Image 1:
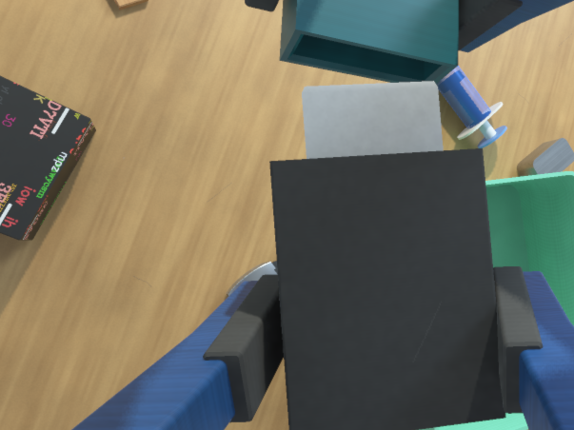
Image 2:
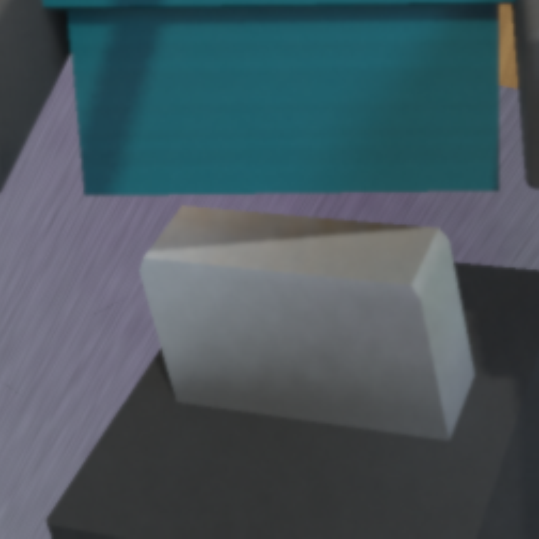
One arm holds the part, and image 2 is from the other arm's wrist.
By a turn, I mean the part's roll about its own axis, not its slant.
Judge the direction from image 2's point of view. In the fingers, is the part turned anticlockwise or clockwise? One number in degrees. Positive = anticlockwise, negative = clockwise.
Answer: 9.5

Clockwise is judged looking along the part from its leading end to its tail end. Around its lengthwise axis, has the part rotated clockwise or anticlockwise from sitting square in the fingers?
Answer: Anticlockwise

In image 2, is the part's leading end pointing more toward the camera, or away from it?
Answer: Toward
